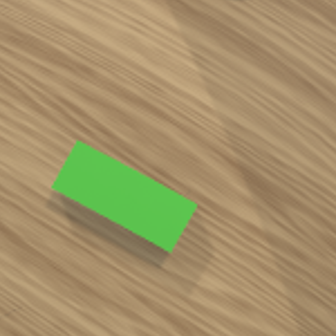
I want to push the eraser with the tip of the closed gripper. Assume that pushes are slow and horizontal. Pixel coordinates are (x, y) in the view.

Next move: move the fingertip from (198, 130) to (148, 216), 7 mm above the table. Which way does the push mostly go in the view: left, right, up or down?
down

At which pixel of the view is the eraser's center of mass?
(125, 196)

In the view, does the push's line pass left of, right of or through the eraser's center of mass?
Right of it

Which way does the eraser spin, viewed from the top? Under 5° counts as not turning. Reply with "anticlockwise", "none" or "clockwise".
clockwise
